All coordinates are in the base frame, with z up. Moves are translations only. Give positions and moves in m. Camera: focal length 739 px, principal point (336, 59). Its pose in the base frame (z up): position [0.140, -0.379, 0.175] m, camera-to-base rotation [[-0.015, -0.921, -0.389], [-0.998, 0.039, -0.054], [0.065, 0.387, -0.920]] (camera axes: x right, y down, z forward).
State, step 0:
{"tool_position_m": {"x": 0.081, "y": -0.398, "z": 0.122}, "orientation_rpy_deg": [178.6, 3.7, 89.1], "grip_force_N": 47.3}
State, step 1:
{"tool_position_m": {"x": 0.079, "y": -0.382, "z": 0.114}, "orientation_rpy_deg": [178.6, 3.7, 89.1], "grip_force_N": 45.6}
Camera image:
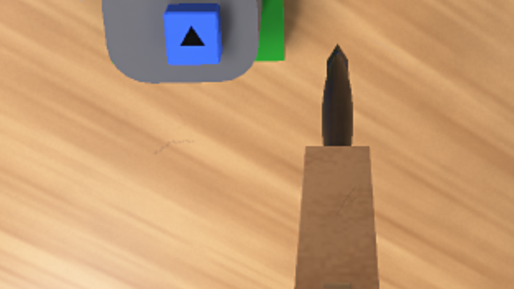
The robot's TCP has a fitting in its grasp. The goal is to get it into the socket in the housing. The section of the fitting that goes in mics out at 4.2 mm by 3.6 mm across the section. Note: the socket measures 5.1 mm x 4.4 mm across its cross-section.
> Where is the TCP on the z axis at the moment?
0.114 m
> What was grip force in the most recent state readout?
45.6 N
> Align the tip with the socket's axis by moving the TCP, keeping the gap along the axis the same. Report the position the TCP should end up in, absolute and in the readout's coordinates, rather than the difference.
{"x": 0.081, "y": -0.353, "z": 0.114}
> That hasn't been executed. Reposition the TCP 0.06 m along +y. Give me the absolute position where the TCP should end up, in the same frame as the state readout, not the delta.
{"x": 0.079, "y": -0.322, "z": 0.114}
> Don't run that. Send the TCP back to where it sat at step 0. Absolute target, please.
{"x": 0.081, "y": -0.398, "z": 0.122}
